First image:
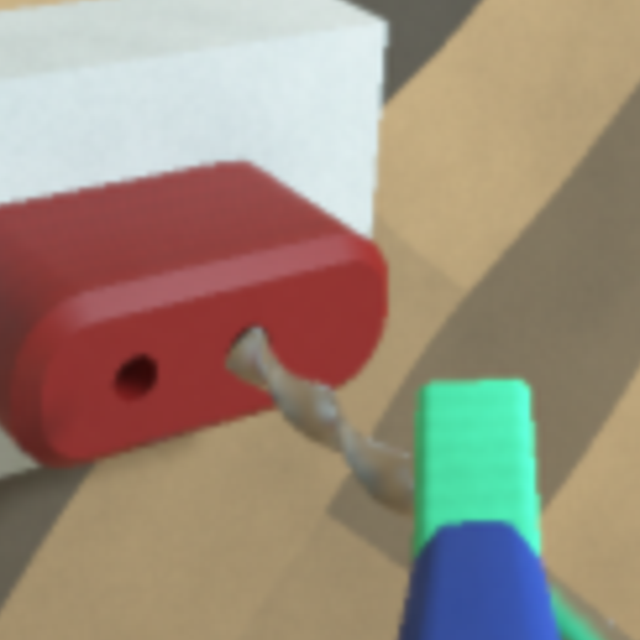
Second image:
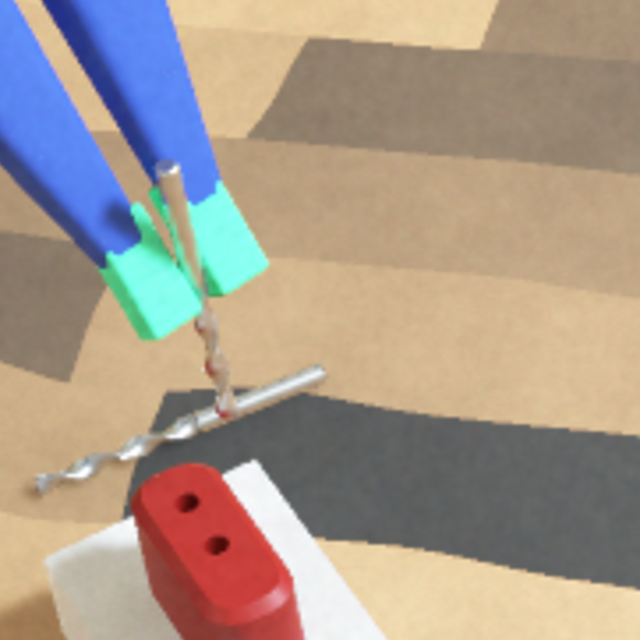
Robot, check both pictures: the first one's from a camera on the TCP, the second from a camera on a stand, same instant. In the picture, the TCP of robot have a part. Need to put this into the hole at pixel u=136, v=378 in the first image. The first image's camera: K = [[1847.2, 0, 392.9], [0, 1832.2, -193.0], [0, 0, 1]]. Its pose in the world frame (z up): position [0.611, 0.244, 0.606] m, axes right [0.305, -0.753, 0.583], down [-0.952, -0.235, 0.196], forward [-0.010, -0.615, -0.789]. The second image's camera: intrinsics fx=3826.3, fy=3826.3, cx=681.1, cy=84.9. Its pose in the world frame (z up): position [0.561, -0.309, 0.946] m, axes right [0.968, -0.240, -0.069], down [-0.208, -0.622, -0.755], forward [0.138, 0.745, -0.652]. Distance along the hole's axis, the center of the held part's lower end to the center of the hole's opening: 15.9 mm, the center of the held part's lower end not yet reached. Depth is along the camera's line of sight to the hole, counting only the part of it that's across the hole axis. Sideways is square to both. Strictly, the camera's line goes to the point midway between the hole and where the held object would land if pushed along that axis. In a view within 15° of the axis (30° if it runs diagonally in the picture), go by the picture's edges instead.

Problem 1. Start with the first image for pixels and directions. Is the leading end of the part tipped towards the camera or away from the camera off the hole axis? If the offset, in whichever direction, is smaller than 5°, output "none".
none
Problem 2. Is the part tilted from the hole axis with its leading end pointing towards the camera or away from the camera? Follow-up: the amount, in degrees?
towards, 1°
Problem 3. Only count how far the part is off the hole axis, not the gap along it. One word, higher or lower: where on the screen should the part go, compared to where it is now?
lower
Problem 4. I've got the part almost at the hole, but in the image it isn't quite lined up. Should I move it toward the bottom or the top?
bottom
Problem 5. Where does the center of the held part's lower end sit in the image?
[243, 348]
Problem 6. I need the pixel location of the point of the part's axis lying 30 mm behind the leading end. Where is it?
[477, 549]
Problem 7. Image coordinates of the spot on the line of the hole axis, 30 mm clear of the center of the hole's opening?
[326, 554]
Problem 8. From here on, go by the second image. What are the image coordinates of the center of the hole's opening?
[186, 502]
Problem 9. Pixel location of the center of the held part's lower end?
[228, 415]
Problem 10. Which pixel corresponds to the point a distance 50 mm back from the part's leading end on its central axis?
[174, 200]
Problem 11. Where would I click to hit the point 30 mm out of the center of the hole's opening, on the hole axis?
[158, 378]
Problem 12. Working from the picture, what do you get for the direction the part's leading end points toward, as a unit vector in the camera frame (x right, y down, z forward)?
[0.09, 0.74, 0.67]
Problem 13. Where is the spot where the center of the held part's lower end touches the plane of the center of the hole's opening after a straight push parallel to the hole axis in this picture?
[241, 480]
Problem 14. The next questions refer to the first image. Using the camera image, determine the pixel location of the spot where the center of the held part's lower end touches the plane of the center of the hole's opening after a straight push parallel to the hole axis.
[148, 270]
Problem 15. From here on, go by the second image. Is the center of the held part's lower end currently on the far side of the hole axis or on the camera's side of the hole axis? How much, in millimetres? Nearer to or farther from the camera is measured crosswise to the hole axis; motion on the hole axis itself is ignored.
far side, 2.3 mm
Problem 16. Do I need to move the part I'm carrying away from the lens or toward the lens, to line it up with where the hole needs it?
I need to move it toward the lens.
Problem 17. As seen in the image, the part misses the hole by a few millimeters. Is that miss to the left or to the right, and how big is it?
To the right, 9.8 mm
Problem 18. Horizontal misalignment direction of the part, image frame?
right
